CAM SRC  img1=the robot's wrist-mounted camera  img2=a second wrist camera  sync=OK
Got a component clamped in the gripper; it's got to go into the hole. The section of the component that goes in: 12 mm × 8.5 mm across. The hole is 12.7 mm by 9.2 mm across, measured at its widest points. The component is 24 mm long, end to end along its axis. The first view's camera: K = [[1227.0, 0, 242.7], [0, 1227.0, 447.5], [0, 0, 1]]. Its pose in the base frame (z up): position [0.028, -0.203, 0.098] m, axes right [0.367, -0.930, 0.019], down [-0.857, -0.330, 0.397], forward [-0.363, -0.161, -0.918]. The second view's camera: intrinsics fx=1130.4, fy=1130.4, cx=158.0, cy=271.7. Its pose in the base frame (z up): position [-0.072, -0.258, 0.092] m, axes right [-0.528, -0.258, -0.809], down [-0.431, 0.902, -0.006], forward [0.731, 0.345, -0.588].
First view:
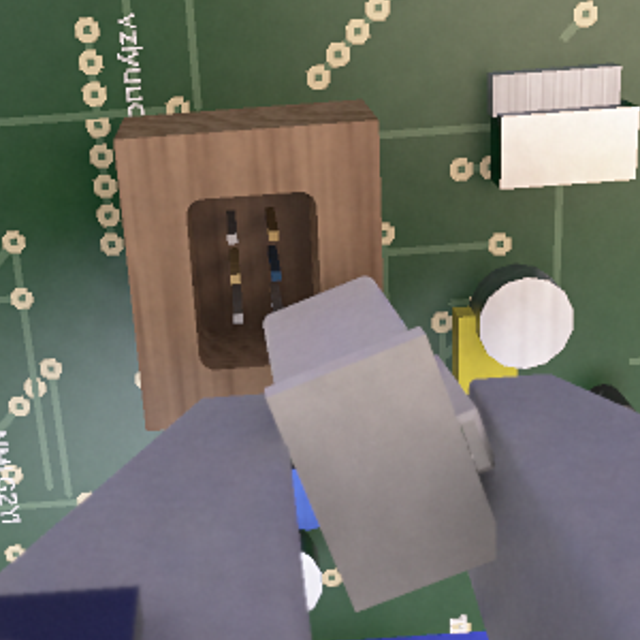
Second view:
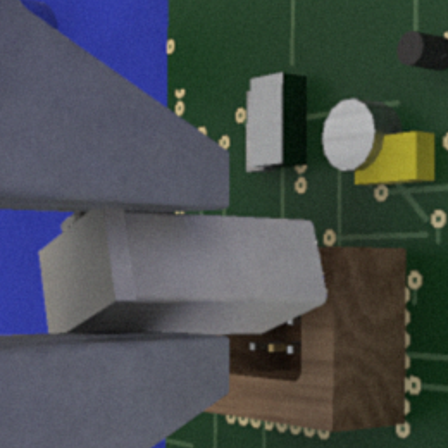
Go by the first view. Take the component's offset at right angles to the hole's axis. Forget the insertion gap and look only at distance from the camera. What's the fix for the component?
Move it toward the camera.
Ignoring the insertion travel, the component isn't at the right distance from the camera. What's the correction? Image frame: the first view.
Bring it closer to the camera.
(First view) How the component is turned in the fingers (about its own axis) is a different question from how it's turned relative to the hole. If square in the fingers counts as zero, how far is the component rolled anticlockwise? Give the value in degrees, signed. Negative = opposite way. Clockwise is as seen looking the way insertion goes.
18
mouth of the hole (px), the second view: (260, 334)
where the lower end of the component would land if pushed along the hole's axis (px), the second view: (301, 278)
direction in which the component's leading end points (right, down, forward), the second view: [0.86, 0.02, 0.51]
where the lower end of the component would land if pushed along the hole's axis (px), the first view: (342, 360)
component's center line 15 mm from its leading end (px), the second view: (157, 276)
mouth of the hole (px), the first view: (256, 283)
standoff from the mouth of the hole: 2.2 mm
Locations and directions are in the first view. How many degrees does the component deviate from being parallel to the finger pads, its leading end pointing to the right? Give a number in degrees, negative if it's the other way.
-1
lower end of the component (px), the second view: (286, 278)
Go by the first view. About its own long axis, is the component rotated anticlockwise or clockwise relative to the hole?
anticlockwise
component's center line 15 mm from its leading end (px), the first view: (370, 431)
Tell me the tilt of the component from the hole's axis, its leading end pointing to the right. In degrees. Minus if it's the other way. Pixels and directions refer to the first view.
-1
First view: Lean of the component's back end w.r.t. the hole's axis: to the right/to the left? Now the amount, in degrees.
right, 1°
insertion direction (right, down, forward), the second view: [0.81, 0.01, 0.59]
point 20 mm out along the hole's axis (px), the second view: (102, 339)
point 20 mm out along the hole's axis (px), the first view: (266, 379)
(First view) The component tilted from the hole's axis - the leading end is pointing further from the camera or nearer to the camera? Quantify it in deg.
further, 5°
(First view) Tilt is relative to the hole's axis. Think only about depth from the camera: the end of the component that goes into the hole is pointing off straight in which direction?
Away from the camera
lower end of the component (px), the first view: (345, 370)
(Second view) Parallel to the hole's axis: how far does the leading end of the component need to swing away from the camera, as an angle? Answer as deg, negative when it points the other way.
5
